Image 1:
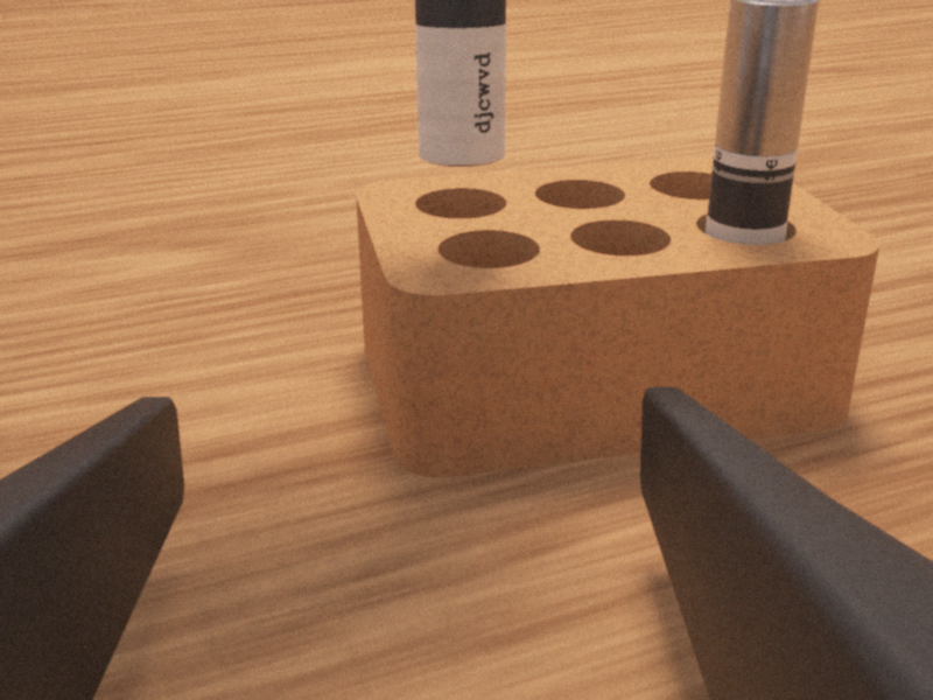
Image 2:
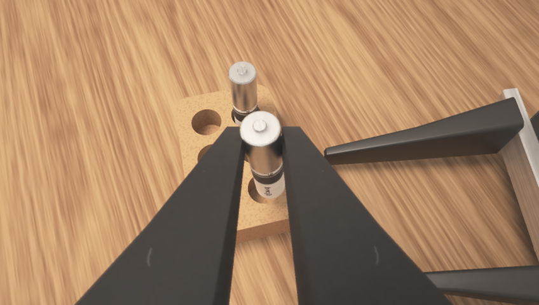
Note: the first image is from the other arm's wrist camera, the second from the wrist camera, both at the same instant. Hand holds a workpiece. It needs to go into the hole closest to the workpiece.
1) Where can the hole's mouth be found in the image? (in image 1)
[488, 248]
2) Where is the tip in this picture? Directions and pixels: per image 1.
[461, 157]
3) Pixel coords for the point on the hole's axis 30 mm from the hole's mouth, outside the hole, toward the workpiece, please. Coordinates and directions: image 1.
[490, 6]
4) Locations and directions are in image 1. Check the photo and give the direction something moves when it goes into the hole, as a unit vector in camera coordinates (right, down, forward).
[0.01, 0.89, 0.46]
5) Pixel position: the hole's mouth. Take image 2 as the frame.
[264, 188]
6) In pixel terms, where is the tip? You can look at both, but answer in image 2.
[270, 185]
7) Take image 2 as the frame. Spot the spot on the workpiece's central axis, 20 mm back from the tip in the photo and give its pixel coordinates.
[266, 164]
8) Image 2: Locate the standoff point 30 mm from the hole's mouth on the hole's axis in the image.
[264, 157]
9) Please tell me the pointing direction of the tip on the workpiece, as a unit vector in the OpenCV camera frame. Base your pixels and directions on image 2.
[0.06, 0.42, 0.91]
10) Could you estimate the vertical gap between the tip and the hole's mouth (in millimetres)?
13
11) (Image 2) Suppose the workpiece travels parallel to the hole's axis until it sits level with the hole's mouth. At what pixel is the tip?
[269, 195]
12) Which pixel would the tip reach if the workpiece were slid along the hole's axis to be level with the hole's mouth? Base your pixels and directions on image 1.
[462, 255]
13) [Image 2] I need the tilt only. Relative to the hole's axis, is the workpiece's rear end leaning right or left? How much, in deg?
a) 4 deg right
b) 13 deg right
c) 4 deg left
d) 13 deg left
c
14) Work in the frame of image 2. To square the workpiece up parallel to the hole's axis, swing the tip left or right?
left
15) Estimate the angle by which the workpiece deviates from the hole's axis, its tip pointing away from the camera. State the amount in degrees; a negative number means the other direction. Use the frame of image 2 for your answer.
0
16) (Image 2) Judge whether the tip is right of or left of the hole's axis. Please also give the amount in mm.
2 mm right
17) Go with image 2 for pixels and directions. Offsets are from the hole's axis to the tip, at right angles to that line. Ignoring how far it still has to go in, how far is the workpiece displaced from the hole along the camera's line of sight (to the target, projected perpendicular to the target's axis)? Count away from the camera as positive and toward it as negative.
-3 mm
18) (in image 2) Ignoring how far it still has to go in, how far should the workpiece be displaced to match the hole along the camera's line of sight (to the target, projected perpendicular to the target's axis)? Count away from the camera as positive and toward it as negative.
+3 mm
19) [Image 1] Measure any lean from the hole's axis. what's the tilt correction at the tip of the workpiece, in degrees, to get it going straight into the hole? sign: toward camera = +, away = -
-4°
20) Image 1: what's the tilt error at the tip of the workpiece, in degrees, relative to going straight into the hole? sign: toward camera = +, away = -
+4°
